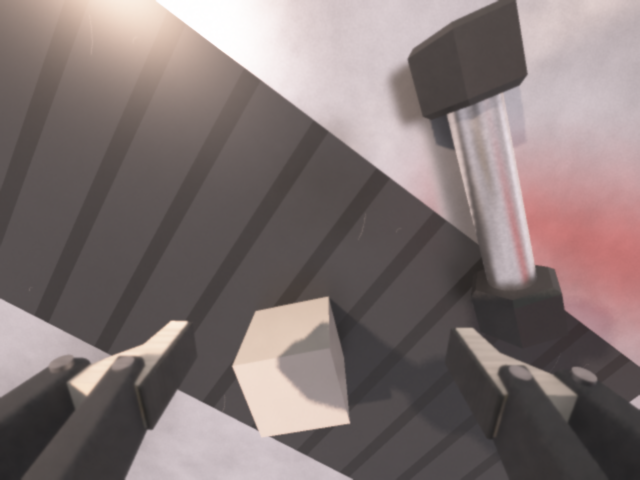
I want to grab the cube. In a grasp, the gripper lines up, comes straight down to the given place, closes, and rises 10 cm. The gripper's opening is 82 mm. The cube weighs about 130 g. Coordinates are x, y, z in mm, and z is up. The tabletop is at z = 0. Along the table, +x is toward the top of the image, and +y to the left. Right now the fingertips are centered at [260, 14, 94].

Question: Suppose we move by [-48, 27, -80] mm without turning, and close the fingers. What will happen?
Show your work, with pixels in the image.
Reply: Open fingertips: [217, 321] and [343, 324]
Their height above the table: 14 mm
Way in: clear.
The fingers overlap it by 38 mm from their tips.
Width at the pads: 54 mm
Once gripped, the pads press on it about 10° from head-on.
Weight: about 130 g
Center of mass: [297, 361], 21 mm horizontally from the middle of where it's gripped
The pads can hold that.
Answer: It's held firmly, and lifts cleanly.

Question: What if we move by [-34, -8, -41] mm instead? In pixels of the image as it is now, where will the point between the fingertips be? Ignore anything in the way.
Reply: [338, 344]
